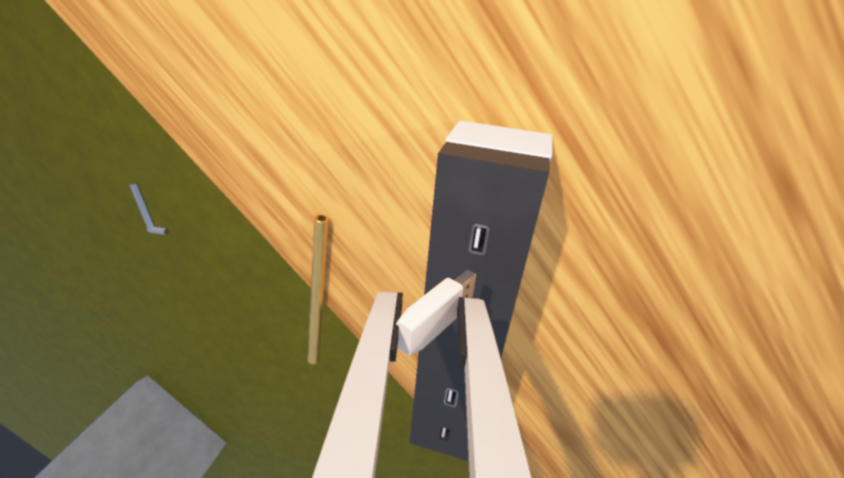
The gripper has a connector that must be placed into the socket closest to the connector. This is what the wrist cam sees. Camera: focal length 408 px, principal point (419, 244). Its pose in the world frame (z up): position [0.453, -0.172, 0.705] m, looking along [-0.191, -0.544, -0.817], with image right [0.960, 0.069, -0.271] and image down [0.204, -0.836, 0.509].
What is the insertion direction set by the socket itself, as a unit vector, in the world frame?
[0.00, 0.00, -1.00]

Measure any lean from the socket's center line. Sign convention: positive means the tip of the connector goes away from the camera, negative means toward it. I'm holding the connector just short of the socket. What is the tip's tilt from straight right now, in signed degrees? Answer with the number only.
-4.3

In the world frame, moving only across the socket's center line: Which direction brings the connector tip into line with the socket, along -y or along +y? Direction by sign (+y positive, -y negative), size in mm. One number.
10.5

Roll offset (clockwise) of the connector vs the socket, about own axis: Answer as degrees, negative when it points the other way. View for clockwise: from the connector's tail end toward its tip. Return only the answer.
-0.9

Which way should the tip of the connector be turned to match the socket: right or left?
Left

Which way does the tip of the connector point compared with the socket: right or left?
Right

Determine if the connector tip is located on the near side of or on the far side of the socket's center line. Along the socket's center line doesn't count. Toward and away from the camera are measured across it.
far side

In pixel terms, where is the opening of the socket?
(478, 239)

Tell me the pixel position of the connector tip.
(470, 282)

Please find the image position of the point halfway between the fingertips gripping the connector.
(430, 300)

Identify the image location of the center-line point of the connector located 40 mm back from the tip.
(407, 335)

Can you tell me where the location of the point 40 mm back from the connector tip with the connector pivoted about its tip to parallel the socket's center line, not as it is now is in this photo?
(450, 352)

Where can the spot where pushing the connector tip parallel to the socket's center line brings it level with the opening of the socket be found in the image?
(476, 259)

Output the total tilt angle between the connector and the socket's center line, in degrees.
24.0 deg
